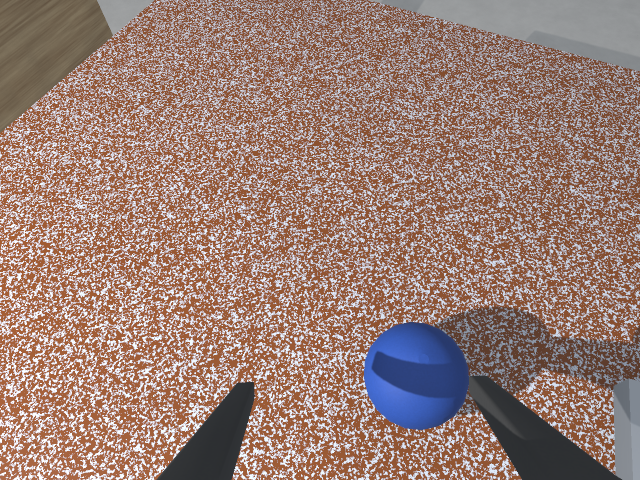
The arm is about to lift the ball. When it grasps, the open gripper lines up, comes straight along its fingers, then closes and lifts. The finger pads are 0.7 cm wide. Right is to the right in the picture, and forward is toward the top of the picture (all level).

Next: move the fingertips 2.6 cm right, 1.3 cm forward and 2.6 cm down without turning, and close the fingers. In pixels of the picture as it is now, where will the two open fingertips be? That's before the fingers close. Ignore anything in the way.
[332, 371] and [515, 366]

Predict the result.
It slips out of the fingers as they lift.
